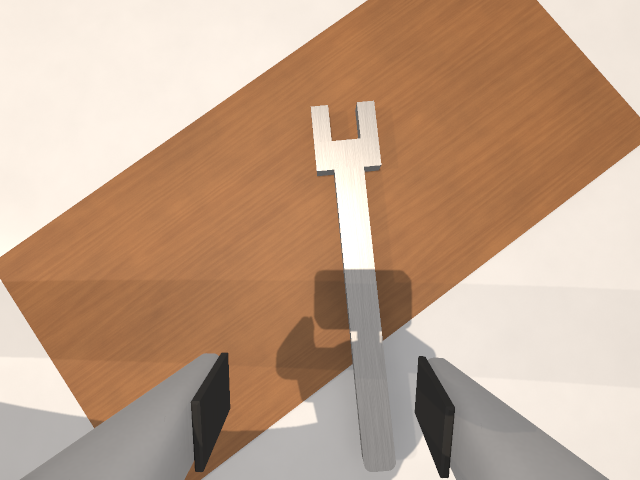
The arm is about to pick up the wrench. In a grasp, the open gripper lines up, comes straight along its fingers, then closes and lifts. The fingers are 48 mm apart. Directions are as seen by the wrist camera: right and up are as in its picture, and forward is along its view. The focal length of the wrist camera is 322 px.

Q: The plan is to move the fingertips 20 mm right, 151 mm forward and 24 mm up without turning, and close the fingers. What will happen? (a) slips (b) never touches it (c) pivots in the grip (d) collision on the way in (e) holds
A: e

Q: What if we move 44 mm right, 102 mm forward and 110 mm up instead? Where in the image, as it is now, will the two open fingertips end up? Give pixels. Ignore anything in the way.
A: [355, 112] and [439, 113]

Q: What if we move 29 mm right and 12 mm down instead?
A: [341, 426] and [528, 430]
